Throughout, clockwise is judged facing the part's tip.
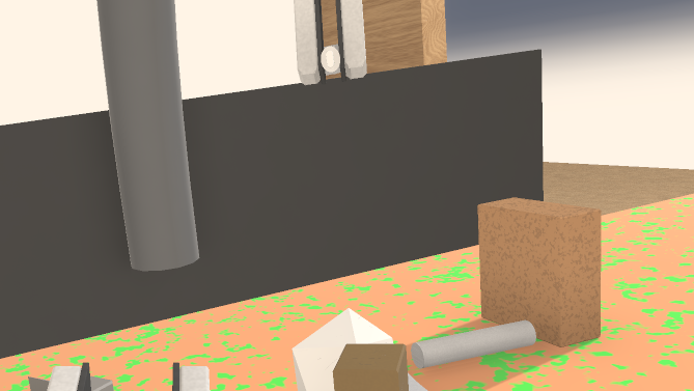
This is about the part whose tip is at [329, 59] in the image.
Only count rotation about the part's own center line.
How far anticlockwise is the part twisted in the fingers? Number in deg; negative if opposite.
+3.6
